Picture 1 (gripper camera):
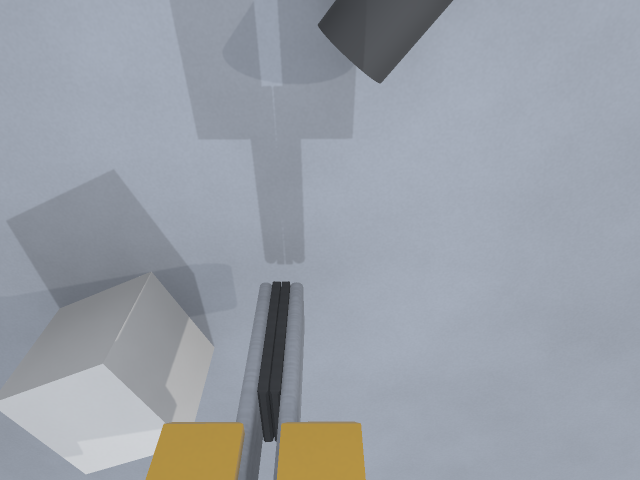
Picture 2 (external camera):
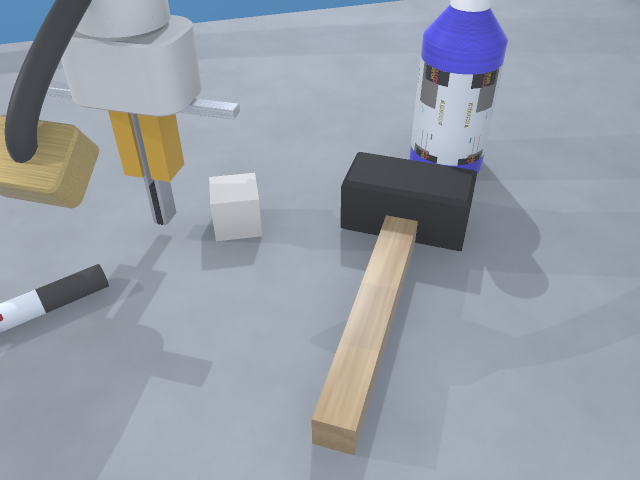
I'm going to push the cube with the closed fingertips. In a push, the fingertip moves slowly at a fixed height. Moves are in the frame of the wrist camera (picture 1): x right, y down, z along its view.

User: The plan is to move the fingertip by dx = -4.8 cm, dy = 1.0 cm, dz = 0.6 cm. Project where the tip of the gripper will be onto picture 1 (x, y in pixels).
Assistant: (106, 337)

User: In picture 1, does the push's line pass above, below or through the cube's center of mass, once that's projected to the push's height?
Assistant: Above it

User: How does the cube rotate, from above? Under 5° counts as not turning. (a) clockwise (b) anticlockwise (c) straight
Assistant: b

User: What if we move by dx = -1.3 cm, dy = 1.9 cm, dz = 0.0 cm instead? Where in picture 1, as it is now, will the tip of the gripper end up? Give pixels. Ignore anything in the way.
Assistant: (230, 381)

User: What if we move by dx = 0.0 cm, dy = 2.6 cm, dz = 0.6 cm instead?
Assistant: (285, 399)

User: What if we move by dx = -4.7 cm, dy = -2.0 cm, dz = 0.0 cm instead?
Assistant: (101, 225)

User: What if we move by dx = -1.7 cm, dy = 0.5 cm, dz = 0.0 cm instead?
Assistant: (215, 324)
